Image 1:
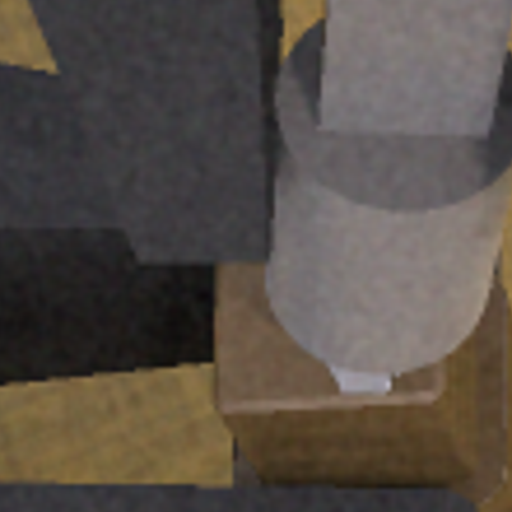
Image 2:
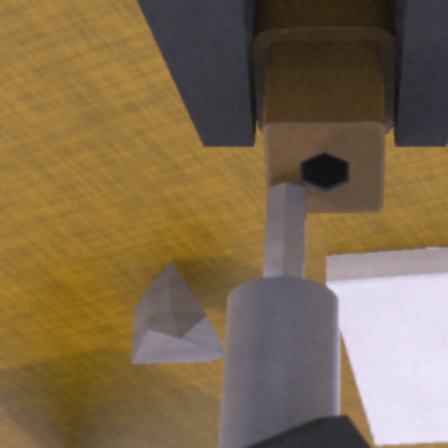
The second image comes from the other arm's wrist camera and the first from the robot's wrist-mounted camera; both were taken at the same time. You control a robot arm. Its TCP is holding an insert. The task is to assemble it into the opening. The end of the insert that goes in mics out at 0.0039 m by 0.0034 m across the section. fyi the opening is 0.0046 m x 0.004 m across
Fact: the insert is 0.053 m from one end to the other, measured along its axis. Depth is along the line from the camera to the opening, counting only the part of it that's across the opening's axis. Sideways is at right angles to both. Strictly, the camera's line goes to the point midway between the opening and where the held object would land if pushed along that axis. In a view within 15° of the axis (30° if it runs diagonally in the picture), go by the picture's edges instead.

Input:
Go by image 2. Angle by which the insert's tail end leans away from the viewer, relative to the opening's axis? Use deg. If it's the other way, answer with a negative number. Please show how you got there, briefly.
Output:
Tip at (286, 192)
10 mm back along its center line: (283, 296)
If it were straight, that would be at (283, 281)
The difference has a component of 17.9 px away from the viewer
At about 7.76 px/mm, that's 17.9 / 7.76 = 2.3 mm
Its tail end leans asin(2.3 / 10) = 13° that way, so its tip points toward the viewer
Answer: +13
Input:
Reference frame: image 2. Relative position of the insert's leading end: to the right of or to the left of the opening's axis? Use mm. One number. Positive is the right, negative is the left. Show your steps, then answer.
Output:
Tip at (286, 192), opening at (324, 172)
Gap along the axis ≈ 0.5 mm
Pushed straight in, it lands at (287, 188)
Its miss has a component of 37.3 px to the left
Scale that way ≈ 11.27 px/mm
Offset = 37.3 / 11.27 = 3.3 mm
Answer: -3.3
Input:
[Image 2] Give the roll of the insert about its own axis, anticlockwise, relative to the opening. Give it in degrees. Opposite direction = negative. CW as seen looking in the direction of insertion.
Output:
0
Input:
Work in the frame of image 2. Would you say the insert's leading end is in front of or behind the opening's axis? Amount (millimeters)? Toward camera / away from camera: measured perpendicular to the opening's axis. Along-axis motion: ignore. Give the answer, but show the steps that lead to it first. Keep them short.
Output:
Image 2: tip at (286, 192), opening at (324, 172)
Image 1: tip at (364, 361), opening at (327, 301)
Let g be the gap along the axis, d the offset away from image 2's camera, and s the offset to the right in image 2
s ≈ -3.3 mm
In image 2 it looks 1.8 mm out along the axis: 0.71 g + 0.71 d + 0.02 s = 1.8
In image 1 it looks 0.3 mm across the axis (right is positive): 0.89 d + 0.46 s = 0.3
Solving: g = 0.6 mm, d = 2.0 mm
Answer: behind, 2.0 mm
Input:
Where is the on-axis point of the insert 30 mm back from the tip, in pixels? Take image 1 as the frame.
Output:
(406, 78)
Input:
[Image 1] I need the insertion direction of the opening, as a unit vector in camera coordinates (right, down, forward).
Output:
[0.17, 0.48, 0.86]
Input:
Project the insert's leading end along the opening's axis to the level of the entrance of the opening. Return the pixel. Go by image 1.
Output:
(366, 365)
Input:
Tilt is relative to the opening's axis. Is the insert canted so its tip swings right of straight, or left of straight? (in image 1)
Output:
Left
